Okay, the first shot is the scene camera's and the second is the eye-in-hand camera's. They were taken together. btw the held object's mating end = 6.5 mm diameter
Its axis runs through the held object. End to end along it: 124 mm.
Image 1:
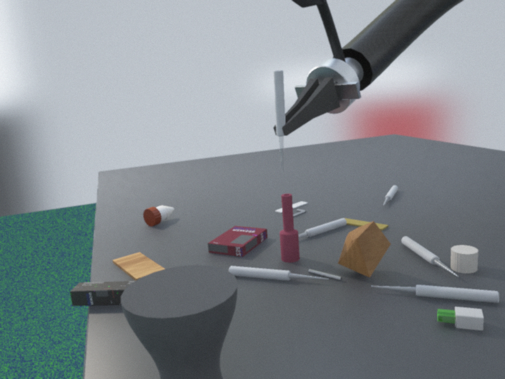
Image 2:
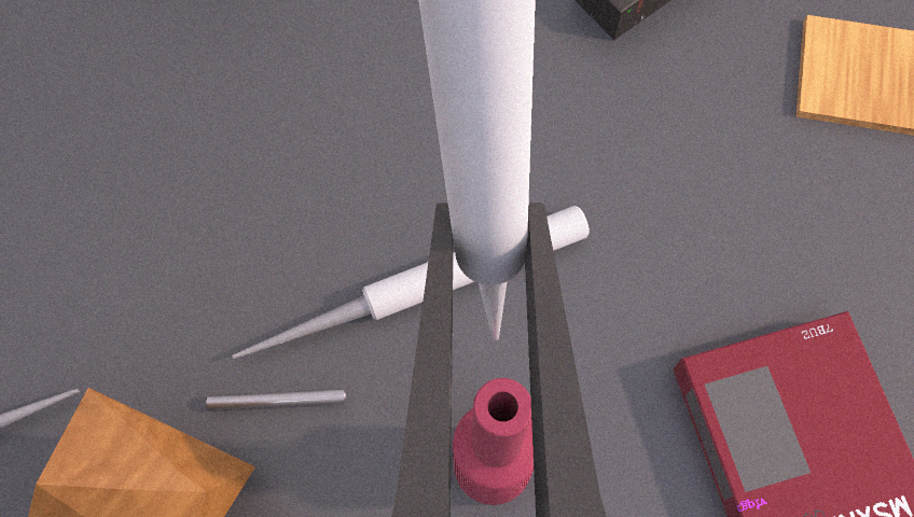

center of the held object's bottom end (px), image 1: [282, 172]
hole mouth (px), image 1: [286, 194]
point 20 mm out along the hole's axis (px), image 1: [285, 179]
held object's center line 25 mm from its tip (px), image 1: [281, 152]
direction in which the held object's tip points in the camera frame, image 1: [0.06, 0.96, 0.28]
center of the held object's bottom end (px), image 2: [495, 337]
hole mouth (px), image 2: [502, 406]
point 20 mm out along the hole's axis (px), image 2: [506, 386]
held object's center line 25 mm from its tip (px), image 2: [493, 297]
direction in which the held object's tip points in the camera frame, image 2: [0.05, 0.37, 0.93]
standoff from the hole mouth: 31.4 mm
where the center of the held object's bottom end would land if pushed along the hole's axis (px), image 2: [491, 373]
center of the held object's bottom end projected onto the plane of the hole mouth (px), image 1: [284, 196]
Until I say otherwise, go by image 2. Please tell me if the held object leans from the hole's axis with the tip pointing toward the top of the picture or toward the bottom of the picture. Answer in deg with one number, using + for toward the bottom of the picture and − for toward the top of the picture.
1.2
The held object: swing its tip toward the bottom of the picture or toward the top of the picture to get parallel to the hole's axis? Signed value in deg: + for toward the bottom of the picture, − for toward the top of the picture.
-1.2
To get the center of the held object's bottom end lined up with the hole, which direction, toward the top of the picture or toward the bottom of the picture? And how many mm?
7.8 mm down
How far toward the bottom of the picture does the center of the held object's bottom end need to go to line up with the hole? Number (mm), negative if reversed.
7.8
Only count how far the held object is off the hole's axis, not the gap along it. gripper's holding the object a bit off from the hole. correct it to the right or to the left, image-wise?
to the right
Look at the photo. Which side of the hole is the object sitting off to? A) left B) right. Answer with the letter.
A
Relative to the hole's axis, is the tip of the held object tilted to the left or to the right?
right
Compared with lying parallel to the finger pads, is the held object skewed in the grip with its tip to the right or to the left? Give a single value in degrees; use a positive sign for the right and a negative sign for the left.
2.6
